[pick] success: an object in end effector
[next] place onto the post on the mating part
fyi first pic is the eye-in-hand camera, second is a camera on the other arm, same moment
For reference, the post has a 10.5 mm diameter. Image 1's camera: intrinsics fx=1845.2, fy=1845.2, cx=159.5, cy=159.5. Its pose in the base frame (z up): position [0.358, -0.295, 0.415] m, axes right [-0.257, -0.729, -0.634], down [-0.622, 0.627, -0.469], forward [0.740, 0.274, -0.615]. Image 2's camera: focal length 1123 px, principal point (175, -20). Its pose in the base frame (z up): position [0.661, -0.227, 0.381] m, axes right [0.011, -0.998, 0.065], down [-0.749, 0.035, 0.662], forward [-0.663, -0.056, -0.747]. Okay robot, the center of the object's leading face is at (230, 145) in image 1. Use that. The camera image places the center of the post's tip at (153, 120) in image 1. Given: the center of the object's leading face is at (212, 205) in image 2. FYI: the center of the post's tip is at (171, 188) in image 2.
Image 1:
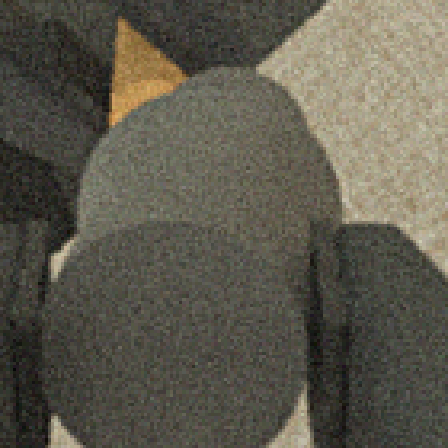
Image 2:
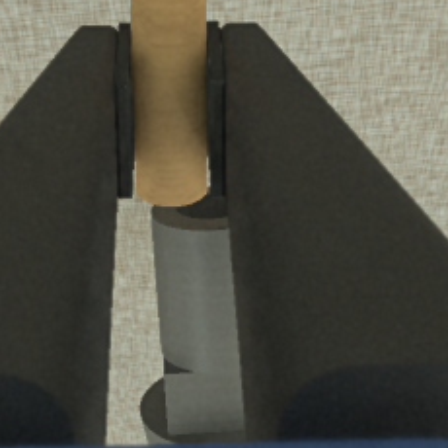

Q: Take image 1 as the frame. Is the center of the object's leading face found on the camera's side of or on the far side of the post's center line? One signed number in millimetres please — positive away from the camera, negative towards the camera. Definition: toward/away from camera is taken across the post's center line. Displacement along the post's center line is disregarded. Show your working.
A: Image 1: leading end at (230, 145), post at (153, 120)
Image 2: leading end at (212, 205), post at (171, 188)
Let g be the gap along the axis, d the offset away from image 1's camera, and s the offset to the right in image 1
s ≈ 9.3 mm
In image 1 it looks 2.7 mm out along the axis: 0.37 g + 0.93 d - 0.05 s = 2.7
In image 2 it looks 2.8 mm out along the axis: 0.87 g - 0.35 d - 0.34 s = 2.8
Solving: g = 7.1 mm, d = 0.6 mm
Answer: 0.6
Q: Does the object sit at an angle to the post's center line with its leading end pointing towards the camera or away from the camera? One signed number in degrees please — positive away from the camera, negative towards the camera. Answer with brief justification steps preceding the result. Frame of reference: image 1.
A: If it were straight, the object would be seen about 23° from end-on
It's seen about 14° from end-on
Its tail end leans 23 - 14 = 9° towards the camera, so its leading end points away from the camera
Answer: 9
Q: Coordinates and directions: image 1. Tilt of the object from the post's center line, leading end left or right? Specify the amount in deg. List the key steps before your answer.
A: Leading end at (230, 145)
50 mm back along its center line: (195, 266)
If it were straight, that would be at (245, 348)
The difference has a component of 48.3 px left
At about 10.65 px/mm, that's 48.3 / 10.65 = 4.5 mm
Its tail end leans asin(4.5 / 50) = 5° that way, so its leading end points right
Answer: Right, 5°
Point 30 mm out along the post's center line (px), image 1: (150, 223)
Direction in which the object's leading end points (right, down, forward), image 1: [0.10, -0.23, 0.97]
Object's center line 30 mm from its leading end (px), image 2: (224, 387)
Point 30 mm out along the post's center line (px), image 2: (174, 360)
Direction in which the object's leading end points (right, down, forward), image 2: [-0.07, -0.99, -0.14]
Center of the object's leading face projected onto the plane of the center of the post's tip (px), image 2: (211, 164)
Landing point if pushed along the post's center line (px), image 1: (229, 123)
